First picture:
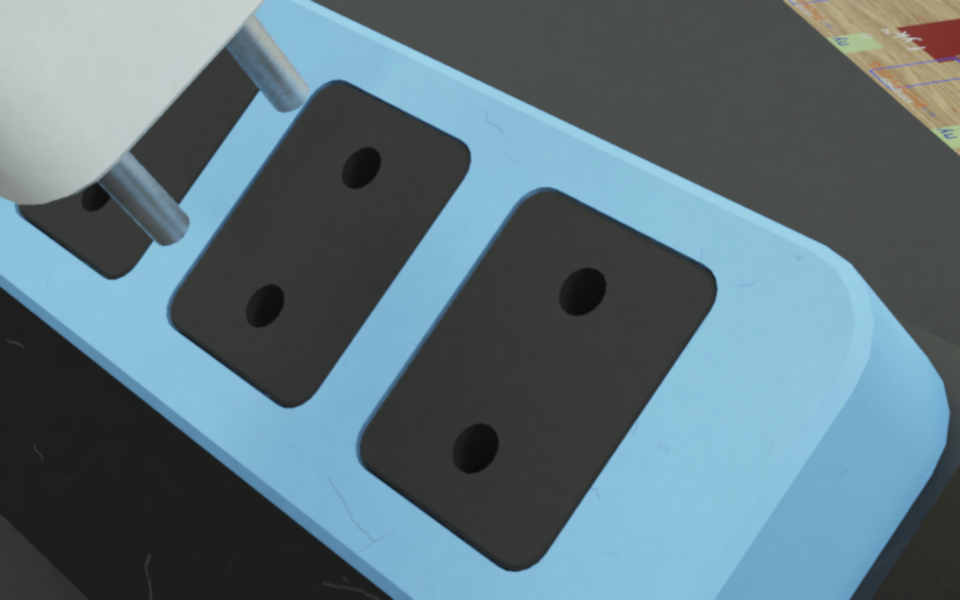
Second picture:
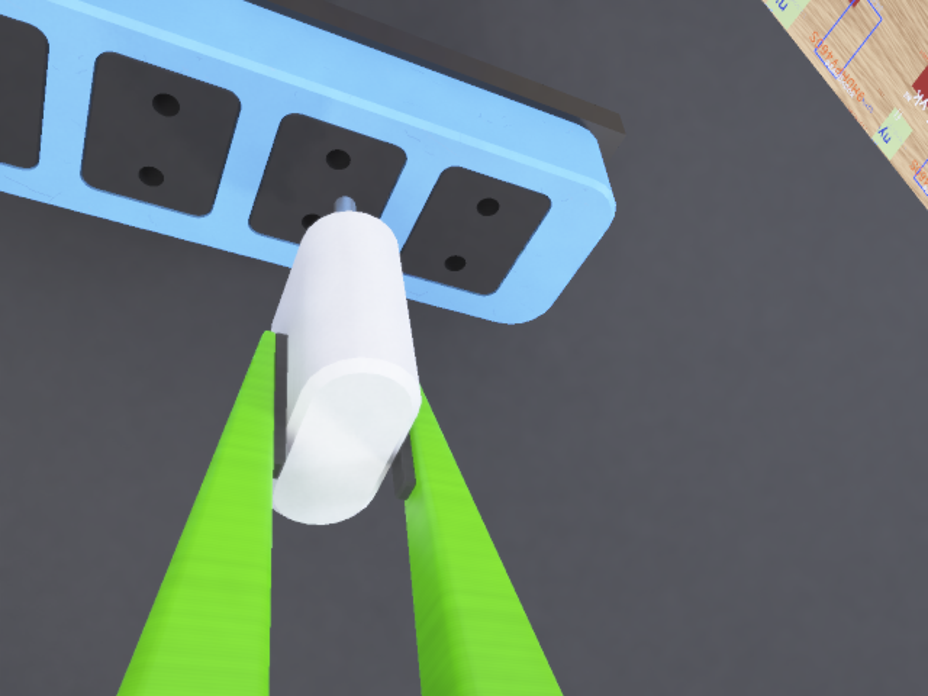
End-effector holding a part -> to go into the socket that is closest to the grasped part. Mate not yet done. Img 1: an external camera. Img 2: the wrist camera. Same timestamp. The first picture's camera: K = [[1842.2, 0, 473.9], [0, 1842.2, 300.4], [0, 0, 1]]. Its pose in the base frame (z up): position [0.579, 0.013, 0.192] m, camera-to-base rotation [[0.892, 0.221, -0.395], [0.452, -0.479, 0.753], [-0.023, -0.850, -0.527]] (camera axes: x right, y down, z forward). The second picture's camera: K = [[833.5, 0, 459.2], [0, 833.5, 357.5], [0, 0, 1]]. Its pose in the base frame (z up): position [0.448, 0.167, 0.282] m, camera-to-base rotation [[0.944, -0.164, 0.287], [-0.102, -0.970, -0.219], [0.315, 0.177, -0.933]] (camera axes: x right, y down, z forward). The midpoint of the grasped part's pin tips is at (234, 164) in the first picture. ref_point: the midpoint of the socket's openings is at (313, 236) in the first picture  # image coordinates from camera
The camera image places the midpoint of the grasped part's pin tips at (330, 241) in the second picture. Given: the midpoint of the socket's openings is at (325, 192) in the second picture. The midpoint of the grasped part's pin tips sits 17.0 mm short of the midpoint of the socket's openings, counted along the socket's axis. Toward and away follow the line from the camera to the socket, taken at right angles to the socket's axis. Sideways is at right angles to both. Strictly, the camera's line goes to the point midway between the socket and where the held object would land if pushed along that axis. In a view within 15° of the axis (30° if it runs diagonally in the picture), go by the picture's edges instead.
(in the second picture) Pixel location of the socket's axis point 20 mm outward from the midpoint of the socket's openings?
(321, 251)
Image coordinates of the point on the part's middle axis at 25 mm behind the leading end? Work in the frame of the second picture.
(334, 313)
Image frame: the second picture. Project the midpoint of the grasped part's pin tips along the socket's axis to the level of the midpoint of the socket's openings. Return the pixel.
(333, 191)
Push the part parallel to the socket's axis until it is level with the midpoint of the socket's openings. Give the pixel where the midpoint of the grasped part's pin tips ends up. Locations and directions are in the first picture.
(325, 236)
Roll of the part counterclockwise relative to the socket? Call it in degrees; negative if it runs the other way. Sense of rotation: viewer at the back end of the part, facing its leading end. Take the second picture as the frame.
0
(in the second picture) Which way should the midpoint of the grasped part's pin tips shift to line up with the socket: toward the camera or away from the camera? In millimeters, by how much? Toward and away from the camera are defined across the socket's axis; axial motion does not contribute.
0 mm
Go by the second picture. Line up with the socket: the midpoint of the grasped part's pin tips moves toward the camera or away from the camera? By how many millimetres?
0 mm
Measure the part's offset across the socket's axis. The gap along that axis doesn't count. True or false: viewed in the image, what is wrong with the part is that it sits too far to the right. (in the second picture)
True
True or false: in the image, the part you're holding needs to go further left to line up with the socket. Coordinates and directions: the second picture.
True
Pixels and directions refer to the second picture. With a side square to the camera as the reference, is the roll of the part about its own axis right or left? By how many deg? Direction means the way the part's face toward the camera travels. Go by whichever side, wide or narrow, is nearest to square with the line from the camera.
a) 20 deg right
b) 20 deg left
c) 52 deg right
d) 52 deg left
a
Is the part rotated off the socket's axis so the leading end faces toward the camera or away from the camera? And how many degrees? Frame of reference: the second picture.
8 deg away
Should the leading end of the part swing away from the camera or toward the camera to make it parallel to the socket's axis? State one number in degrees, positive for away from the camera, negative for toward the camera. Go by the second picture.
-8
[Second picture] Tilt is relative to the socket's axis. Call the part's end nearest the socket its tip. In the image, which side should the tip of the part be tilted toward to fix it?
Right
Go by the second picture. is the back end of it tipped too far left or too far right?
right
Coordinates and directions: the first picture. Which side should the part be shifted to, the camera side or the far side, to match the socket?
The far side, 2 mm.
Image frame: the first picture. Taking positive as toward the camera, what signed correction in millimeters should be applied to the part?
-2 mm
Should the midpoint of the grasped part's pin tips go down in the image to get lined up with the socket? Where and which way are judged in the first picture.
Yes
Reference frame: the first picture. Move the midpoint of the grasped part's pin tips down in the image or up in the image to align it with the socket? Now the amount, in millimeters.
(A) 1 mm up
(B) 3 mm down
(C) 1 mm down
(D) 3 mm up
C
